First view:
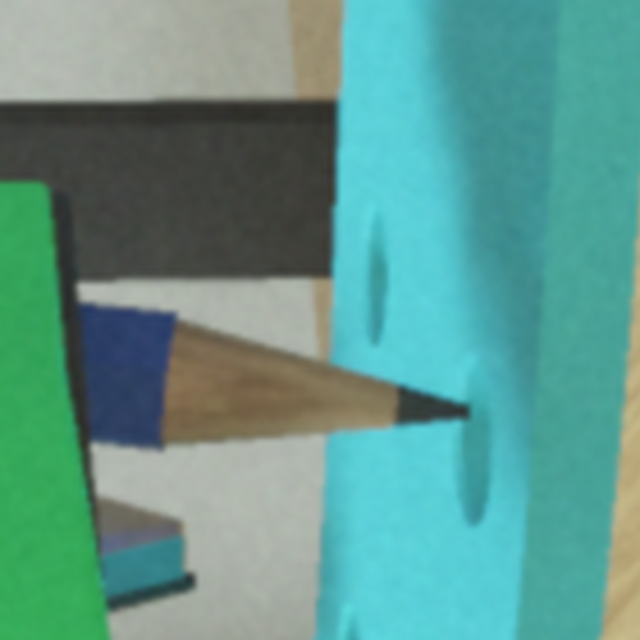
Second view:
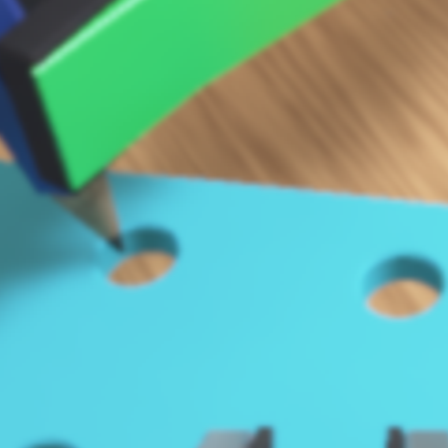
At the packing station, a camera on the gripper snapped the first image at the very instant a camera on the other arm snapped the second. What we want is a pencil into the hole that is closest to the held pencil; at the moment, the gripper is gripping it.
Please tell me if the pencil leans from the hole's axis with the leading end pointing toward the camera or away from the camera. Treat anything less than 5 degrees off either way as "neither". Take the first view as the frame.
Toward
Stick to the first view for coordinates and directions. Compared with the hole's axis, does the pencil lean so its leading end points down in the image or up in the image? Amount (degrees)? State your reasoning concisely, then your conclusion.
Leading end at (470, 412)
20 mm back along its center line: (178, 383)
If it were straight, that would be at (177, 420)
The difference has a component of 37.9 px up in the image
At about 14.72 px/mm, that's 37.9 / 14.72 = 2.6 mm
Its tail end leans asin(2.6 / 20) = 7° that way, so its leading end points down in the image
Answer: 7 degrees down
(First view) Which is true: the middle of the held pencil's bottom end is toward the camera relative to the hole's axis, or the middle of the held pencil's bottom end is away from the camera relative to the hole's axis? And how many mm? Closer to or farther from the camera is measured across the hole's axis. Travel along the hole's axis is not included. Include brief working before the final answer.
The first view: leading end at (470, 412), hole at (471, 441)
The second view: leading end at (121, 249), hole at (136, 254)
Let g be the gap along the axis, d the offset away from the first view's camera, and s the offset downward in the first view
s ≈ -2.0 mm
In the first view it looks 0.0 mm out along the axis: 0.97 g + 0.23 d = 0.0
In the second view it looks 1.1 mm out along the axis: 0.7 g - 0.71 d - 0.11 s = 1.1
Solving: g = 0.2 mm, d = -1.0 mm
Answer: 1.0 mm toward
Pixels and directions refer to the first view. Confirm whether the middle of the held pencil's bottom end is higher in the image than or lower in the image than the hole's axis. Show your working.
Leading end at (470, 412), hole at (471, 441)
Gap along the axis ≈ 0.3 mm
Pushed straight in, it lands at (474, 412)
Its miss has a component of 28.9 px up in the image
Scale that way ≈ 14.62 px/mm
Offset = 28.9 / 14.62 = 2.0 mm
Answer: Higher
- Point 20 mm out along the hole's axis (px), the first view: (180, 450)
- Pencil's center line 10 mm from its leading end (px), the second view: (96, 210)
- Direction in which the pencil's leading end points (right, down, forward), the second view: [0.15, 0.51, 0.85]
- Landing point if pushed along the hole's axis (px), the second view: (121, 251)
